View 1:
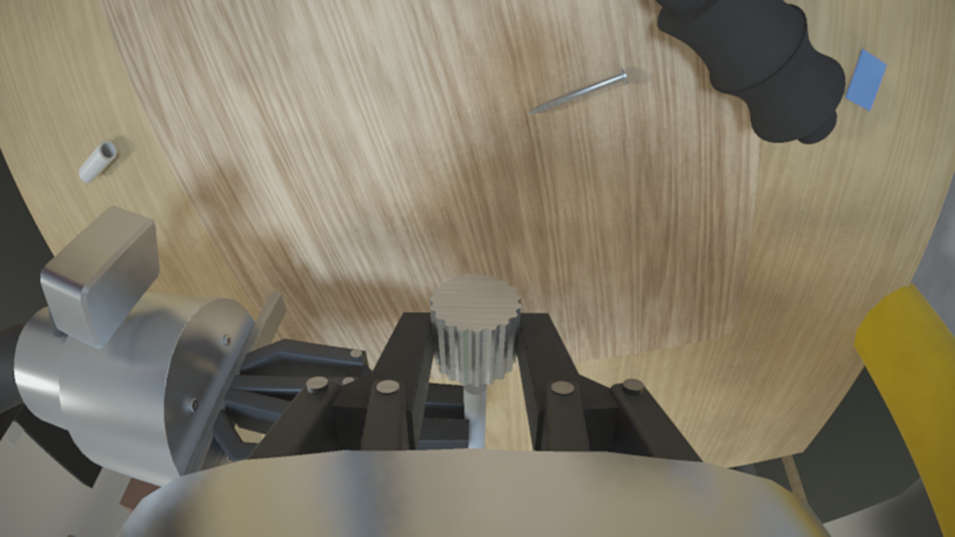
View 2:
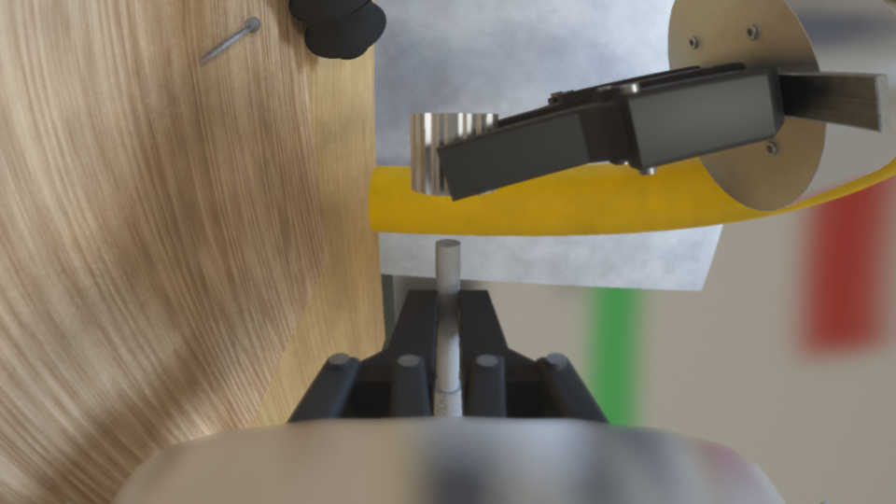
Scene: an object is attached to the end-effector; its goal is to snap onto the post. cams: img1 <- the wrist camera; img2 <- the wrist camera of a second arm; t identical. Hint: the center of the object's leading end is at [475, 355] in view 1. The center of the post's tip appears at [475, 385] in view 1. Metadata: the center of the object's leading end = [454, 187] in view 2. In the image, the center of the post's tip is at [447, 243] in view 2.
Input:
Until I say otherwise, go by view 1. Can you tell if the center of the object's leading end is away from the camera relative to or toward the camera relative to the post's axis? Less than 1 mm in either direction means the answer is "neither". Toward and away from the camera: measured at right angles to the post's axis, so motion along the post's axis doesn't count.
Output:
toward
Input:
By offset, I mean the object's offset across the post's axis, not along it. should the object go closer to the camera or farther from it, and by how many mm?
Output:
farther from the camera, 2 mm
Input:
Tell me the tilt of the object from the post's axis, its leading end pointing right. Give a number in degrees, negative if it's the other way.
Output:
0
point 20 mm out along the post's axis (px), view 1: [475, 344]
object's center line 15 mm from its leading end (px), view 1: [475, 318]
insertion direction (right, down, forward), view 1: [-0.01, 0.82, 0.58]
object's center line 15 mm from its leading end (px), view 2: [454, 136]
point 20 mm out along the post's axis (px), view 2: [447, 177]
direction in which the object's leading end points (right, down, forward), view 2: [0.00, 0.94, 0.34]
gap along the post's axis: 17 mm
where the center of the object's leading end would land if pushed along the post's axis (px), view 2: [453, 243]
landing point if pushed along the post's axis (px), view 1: [475, 390]
